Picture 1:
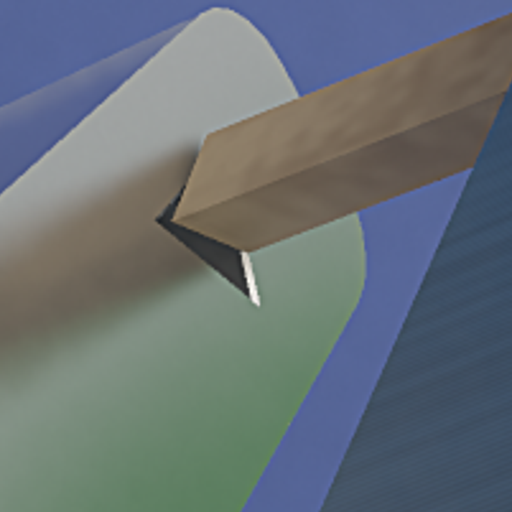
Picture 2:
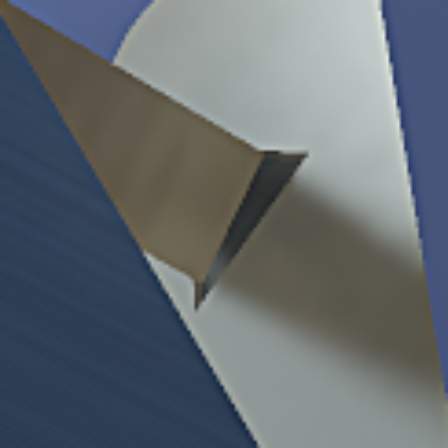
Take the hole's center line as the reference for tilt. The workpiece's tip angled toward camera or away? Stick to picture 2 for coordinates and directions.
away
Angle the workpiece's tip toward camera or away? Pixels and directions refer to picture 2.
toward
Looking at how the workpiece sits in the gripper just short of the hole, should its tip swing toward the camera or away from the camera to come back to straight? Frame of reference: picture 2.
Its tip should swing 3° toward the camera.
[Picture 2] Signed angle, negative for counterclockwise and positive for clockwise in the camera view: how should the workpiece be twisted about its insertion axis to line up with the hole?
16°
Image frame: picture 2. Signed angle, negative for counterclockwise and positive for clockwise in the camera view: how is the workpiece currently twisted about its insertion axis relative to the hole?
-16°
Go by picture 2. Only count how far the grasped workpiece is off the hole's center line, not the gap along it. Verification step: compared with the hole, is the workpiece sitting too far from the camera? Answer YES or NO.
YES
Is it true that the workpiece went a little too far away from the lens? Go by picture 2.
Yes
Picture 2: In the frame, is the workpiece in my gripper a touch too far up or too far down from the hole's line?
down
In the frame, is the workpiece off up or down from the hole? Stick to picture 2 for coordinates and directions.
down
